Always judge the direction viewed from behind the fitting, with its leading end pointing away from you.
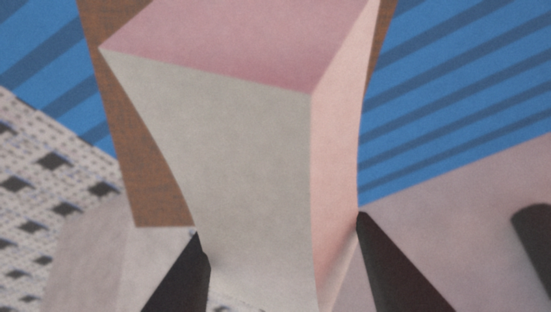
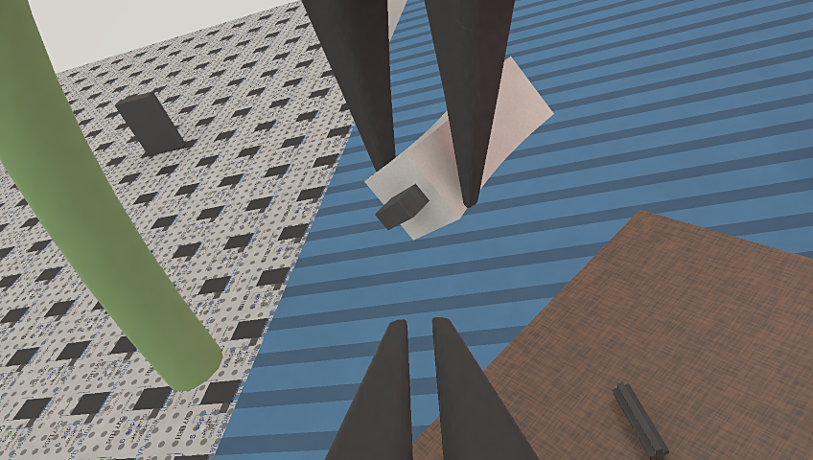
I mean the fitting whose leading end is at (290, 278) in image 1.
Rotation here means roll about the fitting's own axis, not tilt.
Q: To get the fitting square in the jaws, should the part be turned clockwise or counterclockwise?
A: Counterclockwise
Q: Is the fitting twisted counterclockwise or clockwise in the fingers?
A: Clockwise
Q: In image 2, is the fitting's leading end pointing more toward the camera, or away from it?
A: Toward
